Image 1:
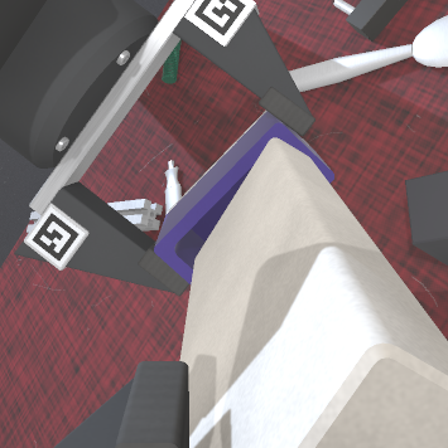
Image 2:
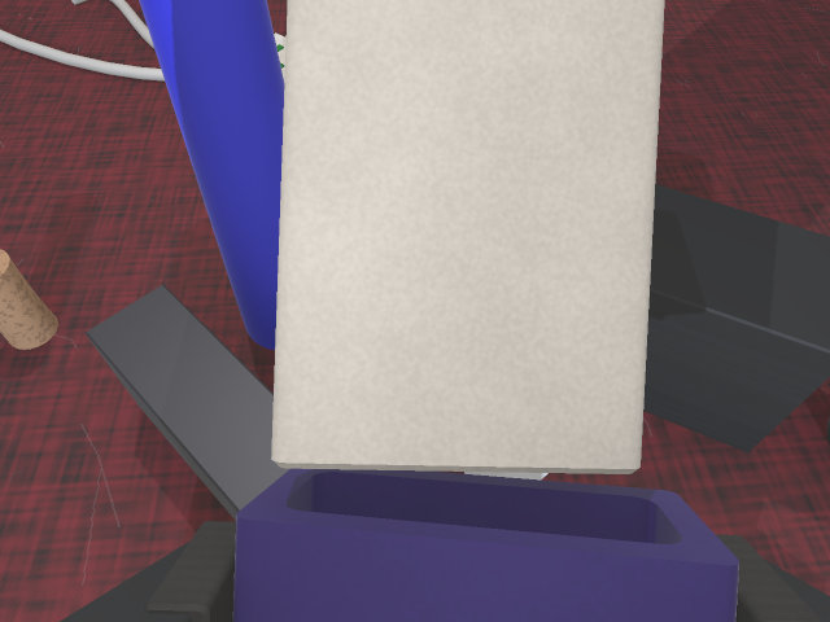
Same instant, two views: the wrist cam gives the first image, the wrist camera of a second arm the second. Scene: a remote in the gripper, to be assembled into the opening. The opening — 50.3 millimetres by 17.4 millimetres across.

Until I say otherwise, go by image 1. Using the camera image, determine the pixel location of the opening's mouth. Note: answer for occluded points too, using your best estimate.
(243, 213)
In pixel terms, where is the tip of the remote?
(252, 211)
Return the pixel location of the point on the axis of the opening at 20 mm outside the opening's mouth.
(245, 233)
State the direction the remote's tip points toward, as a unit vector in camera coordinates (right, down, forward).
[0.01, -0.17, 0.99]
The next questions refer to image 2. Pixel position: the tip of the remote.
(453, 457)
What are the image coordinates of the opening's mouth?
(477, 502)
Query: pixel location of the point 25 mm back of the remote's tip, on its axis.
(461, 276)
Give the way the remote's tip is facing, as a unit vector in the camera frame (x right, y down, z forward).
[-0.04, 1.00, 0.03]
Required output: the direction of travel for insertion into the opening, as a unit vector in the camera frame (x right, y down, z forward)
[-0.04, 1.00, 0.03]
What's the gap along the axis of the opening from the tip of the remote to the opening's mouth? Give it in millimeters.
6 mm
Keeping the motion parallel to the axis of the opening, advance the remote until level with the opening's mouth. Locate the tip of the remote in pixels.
(451, 499)
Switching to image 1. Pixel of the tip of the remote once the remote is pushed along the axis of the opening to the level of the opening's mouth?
(251, 206)
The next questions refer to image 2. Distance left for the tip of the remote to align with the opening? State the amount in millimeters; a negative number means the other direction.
-3
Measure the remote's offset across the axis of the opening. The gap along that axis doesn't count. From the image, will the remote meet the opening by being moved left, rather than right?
No
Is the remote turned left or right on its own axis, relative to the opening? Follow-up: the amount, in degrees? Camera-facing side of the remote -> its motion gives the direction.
12° right
